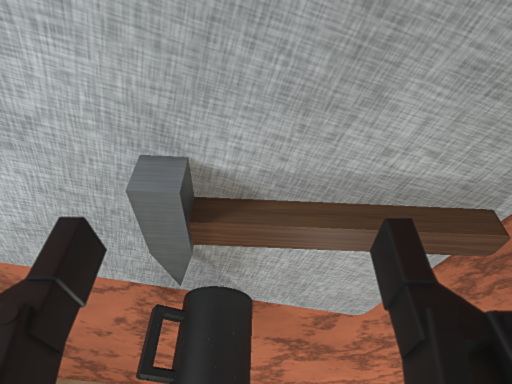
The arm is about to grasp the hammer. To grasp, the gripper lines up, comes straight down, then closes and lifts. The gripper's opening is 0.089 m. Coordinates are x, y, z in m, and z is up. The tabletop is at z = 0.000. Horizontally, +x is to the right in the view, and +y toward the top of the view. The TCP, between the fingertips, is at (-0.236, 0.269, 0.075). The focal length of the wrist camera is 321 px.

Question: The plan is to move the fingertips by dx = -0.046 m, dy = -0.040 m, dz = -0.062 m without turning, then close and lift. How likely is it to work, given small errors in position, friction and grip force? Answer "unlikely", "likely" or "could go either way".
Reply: likely

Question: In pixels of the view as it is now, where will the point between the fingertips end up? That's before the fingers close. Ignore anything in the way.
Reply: (161, 180)
